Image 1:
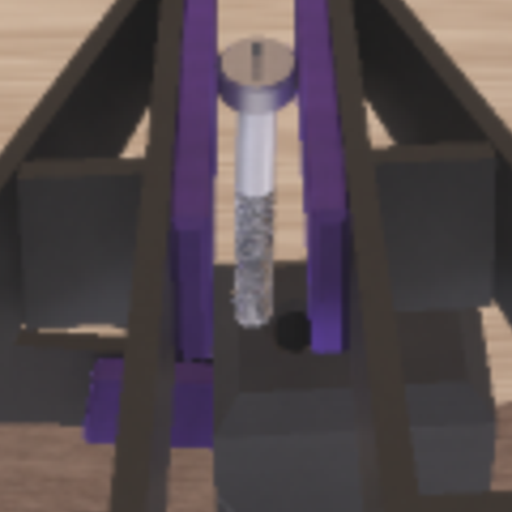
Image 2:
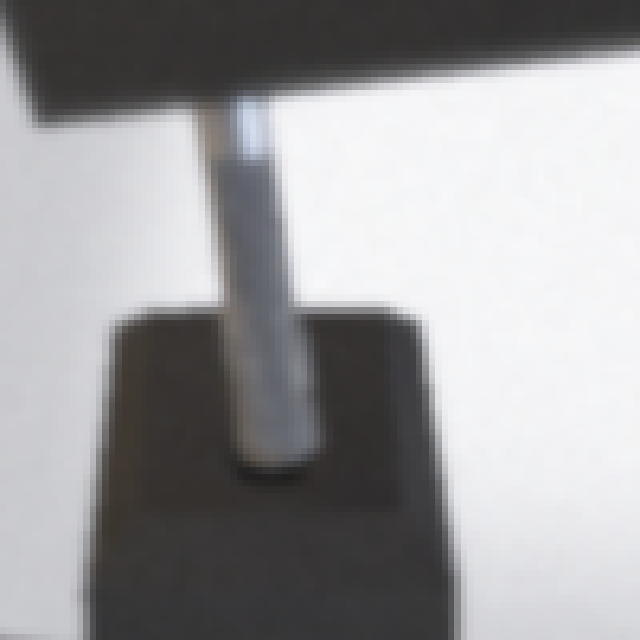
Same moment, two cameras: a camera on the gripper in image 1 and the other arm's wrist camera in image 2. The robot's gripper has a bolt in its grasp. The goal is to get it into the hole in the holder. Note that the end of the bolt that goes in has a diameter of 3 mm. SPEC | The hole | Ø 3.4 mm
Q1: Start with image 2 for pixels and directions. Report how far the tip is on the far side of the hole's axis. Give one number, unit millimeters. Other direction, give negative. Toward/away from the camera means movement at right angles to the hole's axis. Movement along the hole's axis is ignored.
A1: -3

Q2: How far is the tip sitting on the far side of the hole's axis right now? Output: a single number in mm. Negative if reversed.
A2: -3

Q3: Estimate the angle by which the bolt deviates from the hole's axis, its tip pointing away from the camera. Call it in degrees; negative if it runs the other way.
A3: -2
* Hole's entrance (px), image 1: (295,326)
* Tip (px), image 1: (253,311)
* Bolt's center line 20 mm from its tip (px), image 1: (256,101)
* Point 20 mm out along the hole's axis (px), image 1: (294,145)
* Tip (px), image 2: (279,444)
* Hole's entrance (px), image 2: (271,454)
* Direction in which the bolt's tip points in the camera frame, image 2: [0.12, 0.93, 0.35]
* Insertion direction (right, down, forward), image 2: [0.00, 0.93, 0.38]
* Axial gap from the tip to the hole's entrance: 2 mm
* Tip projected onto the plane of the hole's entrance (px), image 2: (280,497)
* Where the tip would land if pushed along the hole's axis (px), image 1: (253,332)
